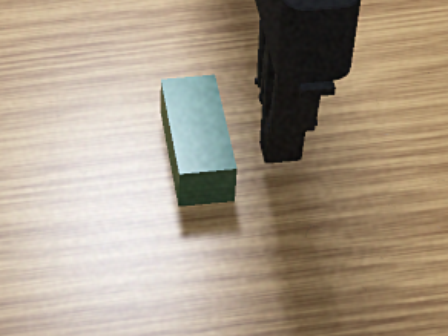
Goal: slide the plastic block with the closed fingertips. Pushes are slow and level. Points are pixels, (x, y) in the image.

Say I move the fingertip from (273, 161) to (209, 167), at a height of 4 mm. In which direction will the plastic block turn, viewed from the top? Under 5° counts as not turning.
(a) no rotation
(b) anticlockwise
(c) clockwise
c
